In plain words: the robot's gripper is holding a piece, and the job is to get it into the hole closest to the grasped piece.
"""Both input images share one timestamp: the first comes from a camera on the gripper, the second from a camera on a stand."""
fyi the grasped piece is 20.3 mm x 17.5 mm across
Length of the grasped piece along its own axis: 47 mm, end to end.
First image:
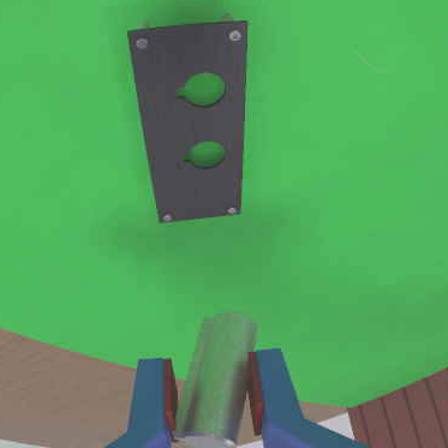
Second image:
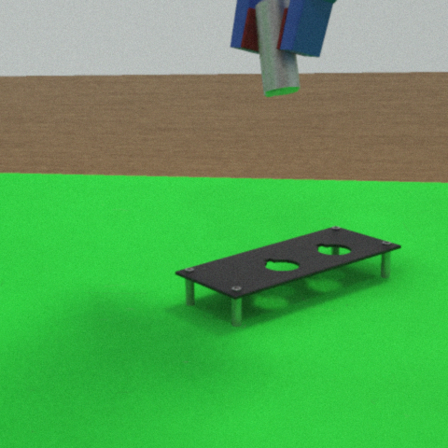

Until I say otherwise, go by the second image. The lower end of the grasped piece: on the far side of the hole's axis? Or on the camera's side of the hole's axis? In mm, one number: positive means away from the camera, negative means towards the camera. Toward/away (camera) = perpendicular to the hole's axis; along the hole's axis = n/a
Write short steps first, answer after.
The second image: leading end at (282, 92), hole at (282, 264)
The first image: leading end at (234, 323), hole at (207, 155)
Let g be the gap along the axis, d the offset away from the second image's camera, and s the offset to the right in the second image
s ≈ -0.5 mm
In the second image it looks 87.2 mm out along the axis: 0.94 g + 0.34 d = 87.2
In the first image it looks 60.8 mm out along the axis: 0.66 g - 0.57 d - 0.49 s = 60.8
Solving: g = 92.5 mm, d = 0.8 mm
So: 0.8
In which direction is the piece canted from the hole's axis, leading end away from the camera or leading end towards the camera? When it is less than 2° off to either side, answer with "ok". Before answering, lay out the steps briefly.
If it were straight, the piece would be seen about 80° from end-on
It's seen about 99° from end-on
Its rear end leans 99 - 80 = 19° away from the camera, so its leading end points towards the camera
So: towards
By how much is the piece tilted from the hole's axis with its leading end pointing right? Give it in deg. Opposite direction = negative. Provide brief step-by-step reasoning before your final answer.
Leading end at (282, 92)
30 mm back along its center line: (276, 34)
If it were straight, that would be at (283, 32)
The difference has a component of 7.4 px left
At about 2.04 px/mm, that's 7.4 / 2.04 = 3.6 mm
Its rear end leans asin(3.6 / 30) = 7° that way, so its leading end points right
So: 7
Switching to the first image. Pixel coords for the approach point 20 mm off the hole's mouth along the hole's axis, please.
(212, 183)
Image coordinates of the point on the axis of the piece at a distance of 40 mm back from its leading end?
(212, 425)
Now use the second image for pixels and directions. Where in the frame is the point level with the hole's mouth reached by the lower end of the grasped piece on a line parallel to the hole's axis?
(281, 264)
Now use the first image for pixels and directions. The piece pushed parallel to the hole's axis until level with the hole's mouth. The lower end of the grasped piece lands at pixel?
(205, 155)
